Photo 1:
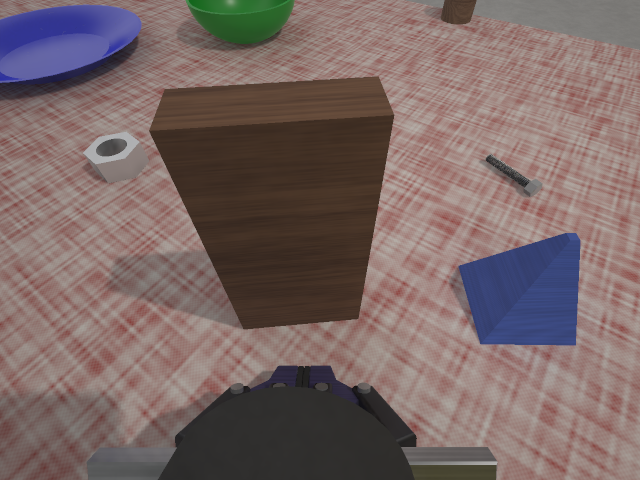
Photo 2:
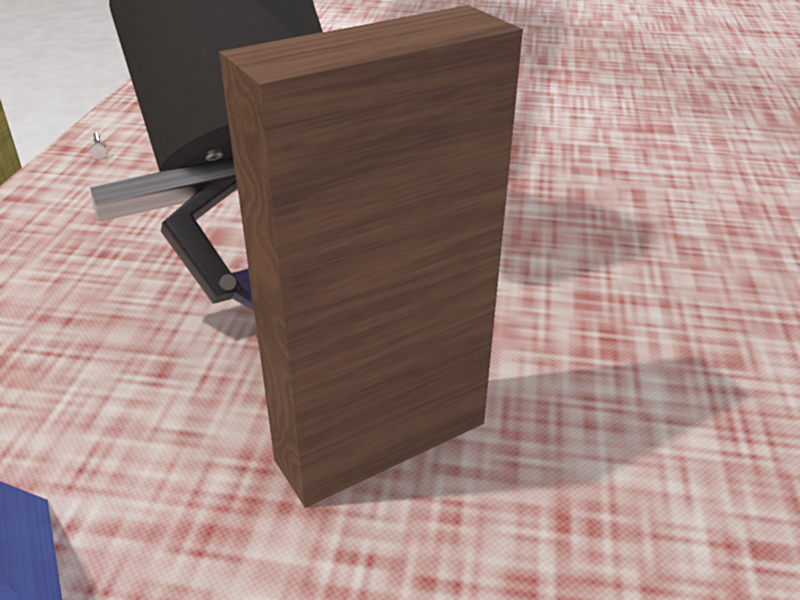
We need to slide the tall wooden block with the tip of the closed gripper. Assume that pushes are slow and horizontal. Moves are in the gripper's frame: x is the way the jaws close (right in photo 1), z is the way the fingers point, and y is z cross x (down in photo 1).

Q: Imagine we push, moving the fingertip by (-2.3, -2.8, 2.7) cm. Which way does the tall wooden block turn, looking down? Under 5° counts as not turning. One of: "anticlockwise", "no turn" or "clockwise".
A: clockwise

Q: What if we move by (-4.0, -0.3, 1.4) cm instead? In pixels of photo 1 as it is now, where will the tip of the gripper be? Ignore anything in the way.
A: (219, 354)
